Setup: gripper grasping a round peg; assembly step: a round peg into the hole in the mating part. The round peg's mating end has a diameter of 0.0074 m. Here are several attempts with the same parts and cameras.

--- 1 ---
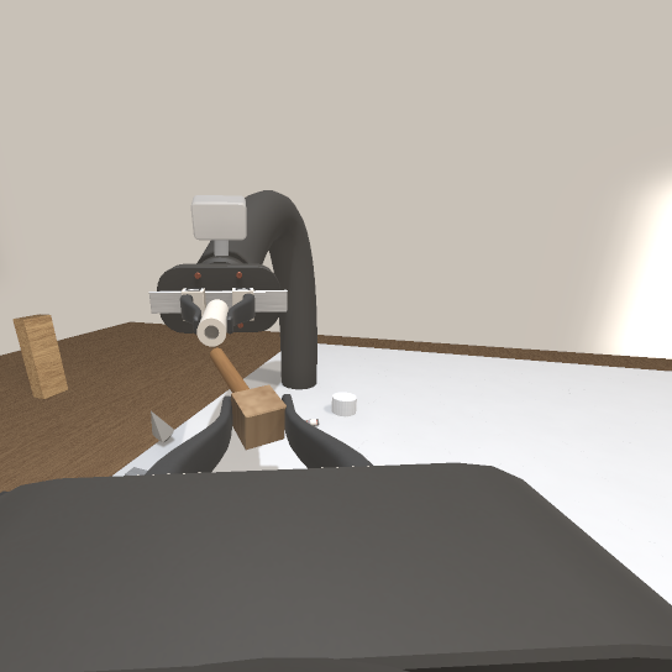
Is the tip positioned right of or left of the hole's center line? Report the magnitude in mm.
5 mm right

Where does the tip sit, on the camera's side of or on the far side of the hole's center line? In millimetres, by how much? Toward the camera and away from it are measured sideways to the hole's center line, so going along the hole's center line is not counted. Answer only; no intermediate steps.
2 mm to the far side

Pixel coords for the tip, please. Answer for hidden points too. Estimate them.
(216, 354)

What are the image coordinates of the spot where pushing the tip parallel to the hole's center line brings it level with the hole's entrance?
(219, 338)

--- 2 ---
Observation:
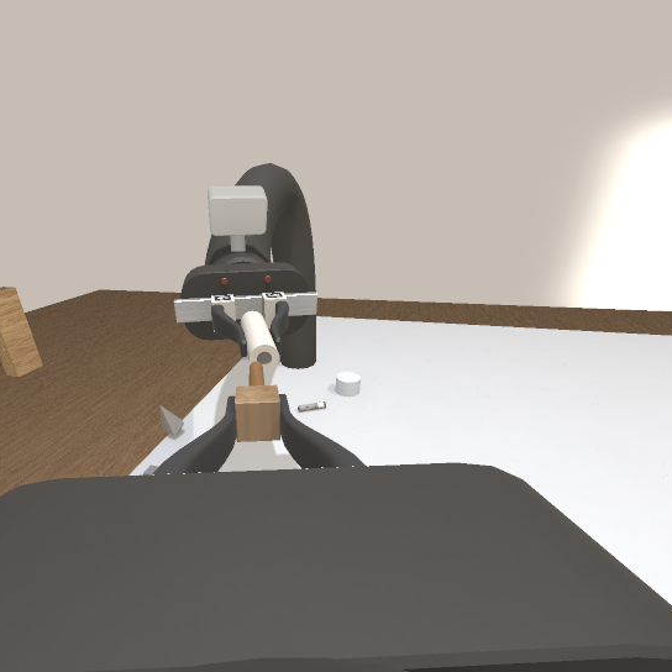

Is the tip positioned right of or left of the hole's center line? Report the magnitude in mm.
6 mm left

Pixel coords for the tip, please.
(256, 367)

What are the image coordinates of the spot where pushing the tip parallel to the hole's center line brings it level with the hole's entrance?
(253, 359)

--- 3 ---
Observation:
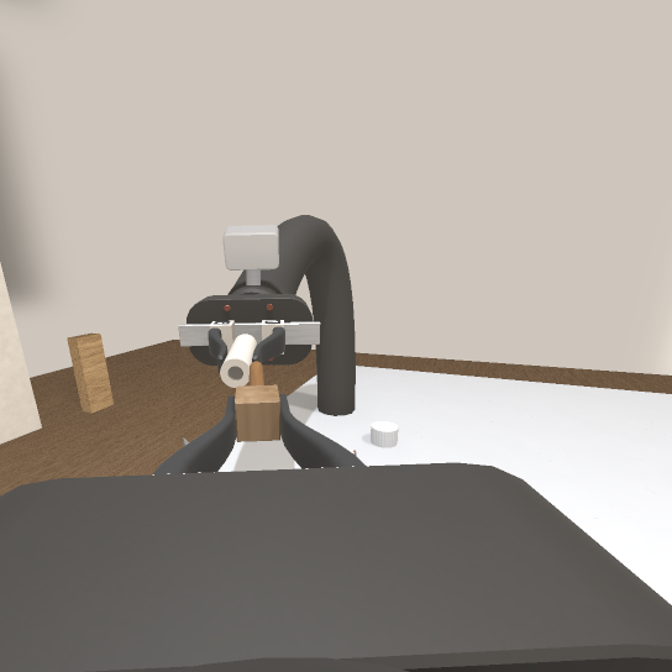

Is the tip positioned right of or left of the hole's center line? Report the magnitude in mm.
10 mm right

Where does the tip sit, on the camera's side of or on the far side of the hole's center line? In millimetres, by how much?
8 mm to the camera's side

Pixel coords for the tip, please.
(256, 367)

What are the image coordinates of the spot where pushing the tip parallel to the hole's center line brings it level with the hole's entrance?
(256, 365)

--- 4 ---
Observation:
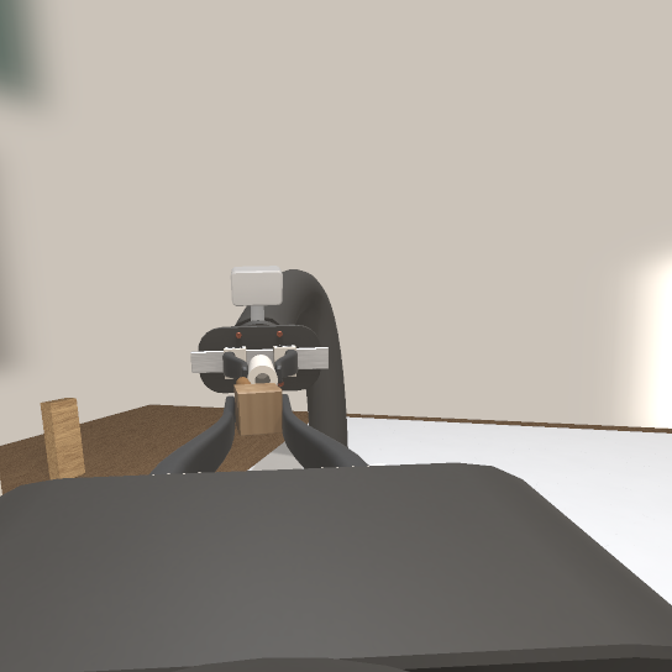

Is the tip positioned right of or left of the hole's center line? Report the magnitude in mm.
11 mm left

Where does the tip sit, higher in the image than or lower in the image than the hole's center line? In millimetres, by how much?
0 mm

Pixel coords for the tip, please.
(242, 383)

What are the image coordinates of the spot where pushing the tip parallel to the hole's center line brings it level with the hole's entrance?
(243, 381)

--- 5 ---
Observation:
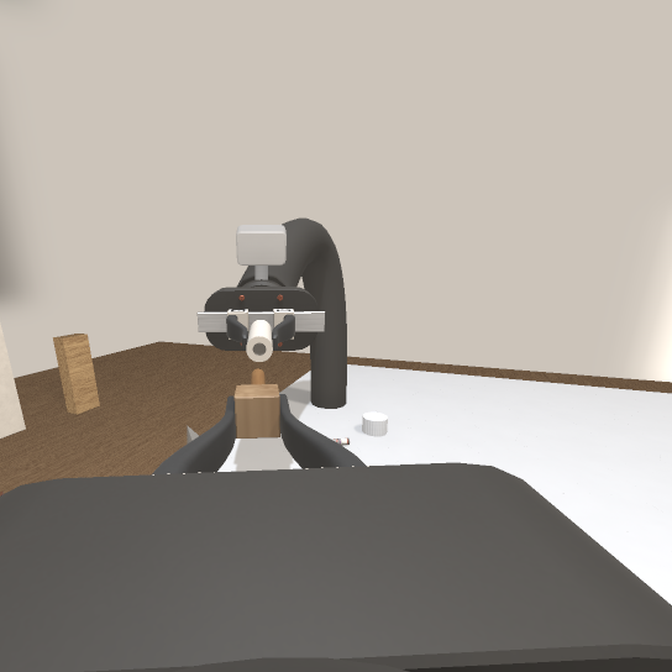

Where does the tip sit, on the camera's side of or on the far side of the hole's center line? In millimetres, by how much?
4 mm to the far side

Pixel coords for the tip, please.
(257, 375)

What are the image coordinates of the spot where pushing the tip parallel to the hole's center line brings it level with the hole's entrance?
(259, 355)

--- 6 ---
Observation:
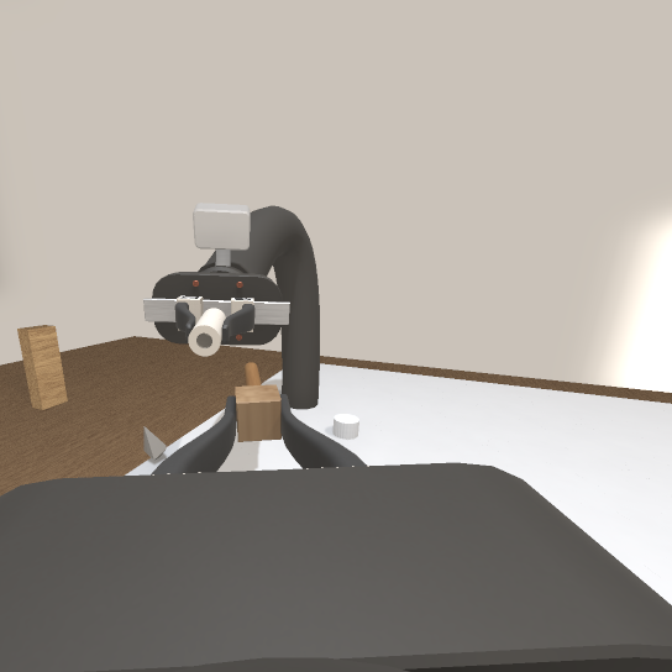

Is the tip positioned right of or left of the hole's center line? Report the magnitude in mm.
27 mm right

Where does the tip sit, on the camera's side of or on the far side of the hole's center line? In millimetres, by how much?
9 mm to the far side

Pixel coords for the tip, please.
(251, 368)

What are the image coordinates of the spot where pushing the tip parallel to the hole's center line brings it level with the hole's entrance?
(250, 365)

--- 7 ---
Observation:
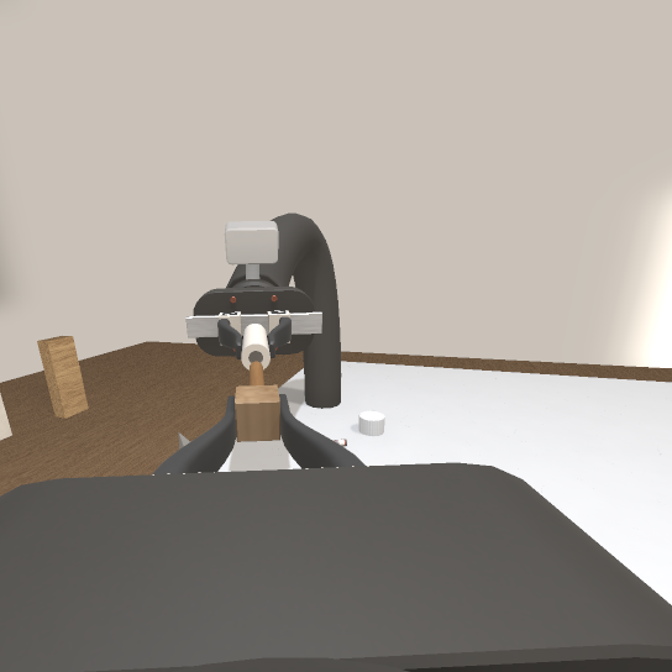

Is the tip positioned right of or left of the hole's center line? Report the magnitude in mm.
0 mm

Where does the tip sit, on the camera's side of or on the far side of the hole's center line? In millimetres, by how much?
0 mm

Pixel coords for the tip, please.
(256, 367)

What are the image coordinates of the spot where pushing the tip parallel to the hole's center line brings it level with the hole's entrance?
(255, 357)
